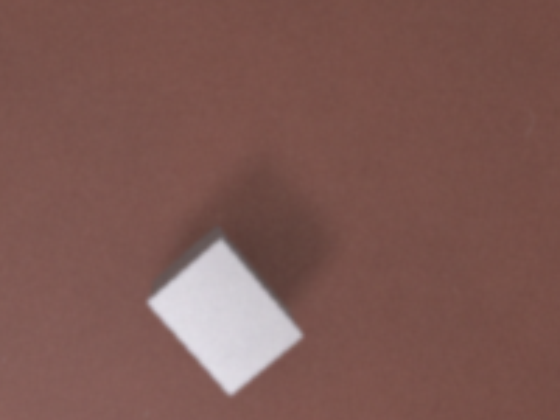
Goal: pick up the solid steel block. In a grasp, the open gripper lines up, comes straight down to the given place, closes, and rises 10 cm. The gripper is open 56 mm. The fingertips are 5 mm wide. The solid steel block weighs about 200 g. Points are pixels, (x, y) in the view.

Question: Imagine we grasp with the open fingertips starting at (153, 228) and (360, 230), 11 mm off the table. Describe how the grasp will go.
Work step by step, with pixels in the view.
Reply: Way in: clear.
The fingers overlap it by 21 mm from their tips.
They meet a corner or a slope.
That's too steep for friction to hold.
Answer: It slips out as the fingers close.
